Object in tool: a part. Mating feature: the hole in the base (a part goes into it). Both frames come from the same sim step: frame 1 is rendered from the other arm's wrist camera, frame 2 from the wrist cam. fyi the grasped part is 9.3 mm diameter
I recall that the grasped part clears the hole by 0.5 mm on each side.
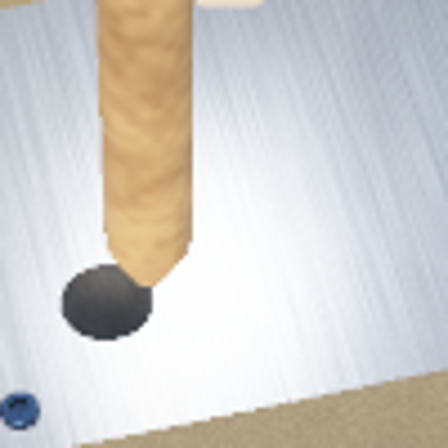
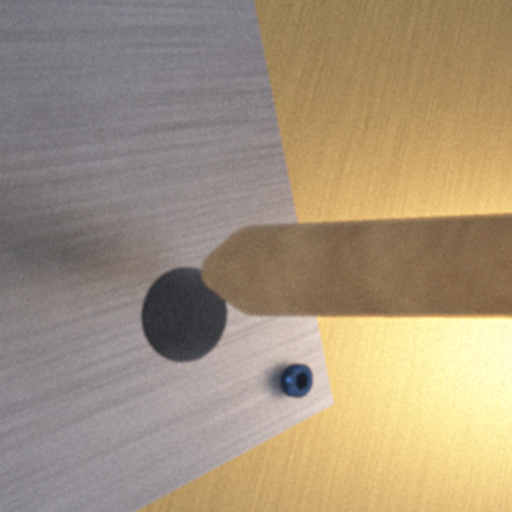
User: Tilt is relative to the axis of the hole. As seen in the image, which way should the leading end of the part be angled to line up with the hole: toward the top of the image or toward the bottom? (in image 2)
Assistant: top
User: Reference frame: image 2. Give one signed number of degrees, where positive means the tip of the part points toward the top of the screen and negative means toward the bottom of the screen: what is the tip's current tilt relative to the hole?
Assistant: -1.7
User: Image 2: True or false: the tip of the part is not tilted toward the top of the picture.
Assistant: True
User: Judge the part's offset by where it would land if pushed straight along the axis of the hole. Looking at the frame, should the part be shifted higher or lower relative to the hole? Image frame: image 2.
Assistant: Lower
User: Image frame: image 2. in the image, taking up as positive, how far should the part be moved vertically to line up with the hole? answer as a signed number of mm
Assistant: -5 mm
